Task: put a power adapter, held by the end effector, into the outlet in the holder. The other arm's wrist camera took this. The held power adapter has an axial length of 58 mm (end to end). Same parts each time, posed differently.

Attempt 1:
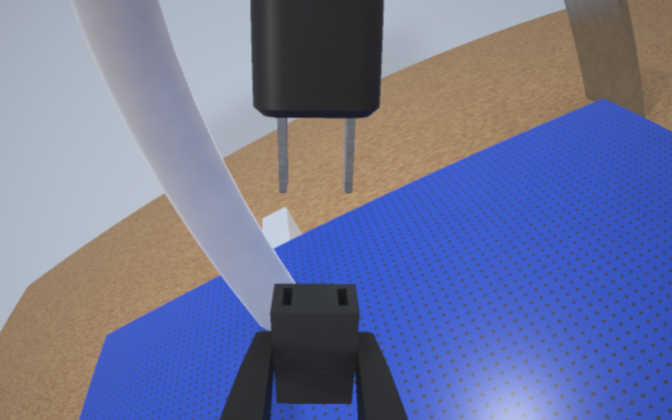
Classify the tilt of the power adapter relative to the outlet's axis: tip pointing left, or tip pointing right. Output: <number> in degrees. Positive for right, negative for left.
0
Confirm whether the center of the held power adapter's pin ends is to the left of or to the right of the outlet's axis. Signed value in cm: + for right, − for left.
0.00
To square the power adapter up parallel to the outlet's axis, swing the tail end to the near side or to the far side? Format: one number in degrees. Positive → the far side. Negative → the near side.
0
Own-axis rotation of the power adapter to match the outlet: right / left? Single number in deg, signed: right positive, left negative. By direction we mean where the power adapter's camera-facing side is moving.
0
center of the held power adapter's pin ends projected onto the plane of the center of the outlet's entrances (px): (314, 296)
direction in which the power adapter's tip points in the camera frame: [-0.01, 0.84, 0.55]

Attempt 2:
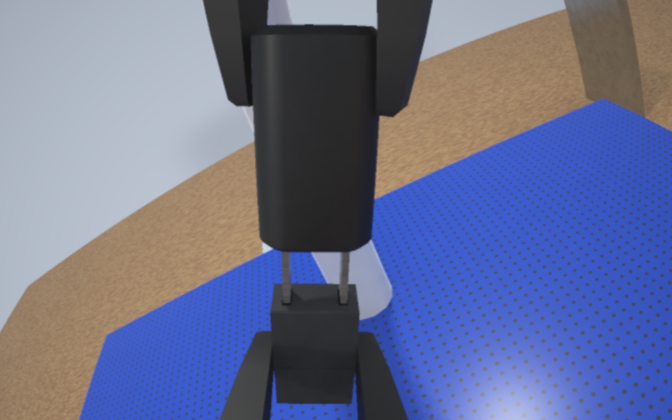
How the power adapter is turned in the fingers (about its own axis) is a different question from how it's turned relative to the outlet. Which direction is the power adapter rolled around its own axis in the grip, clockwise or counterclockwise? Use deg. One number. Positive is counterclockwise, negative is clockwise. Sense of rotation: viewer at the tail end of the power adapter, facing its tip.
+21
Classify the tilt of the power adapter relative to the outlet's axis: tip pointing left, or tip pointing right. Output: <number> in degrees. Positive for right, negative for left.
0
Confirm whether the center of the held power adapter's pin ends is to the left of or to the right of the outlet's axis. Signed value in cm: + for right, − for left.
0.00
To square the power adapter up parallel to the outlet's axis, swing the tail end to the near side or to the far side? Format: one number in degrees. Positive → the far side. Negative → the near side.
0
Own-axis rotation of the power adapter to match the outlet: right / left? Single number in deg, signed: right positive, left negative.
0
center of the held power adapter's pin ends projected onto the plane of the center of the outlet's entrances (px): (315, 297)
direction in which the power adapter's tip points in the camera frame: [-0.01, 0.83, 0.55]
